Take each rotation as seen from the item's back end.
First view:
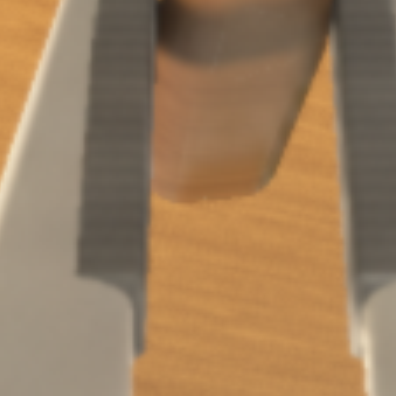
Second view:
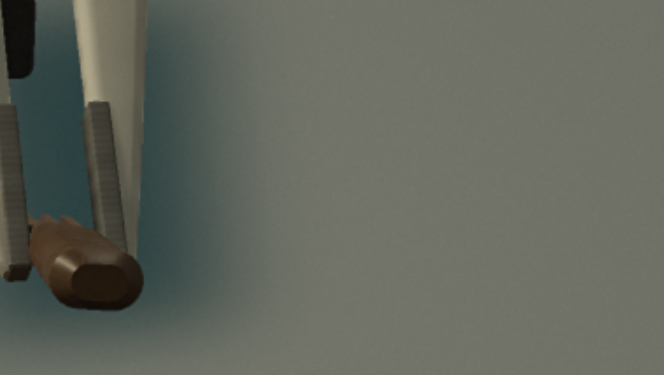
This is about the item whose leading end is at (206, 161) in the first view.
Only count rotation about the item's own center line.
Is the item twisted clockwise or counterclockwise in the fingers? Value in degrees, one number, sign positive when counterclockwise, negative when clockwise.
6
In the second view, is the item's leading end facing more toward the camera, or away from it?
toward
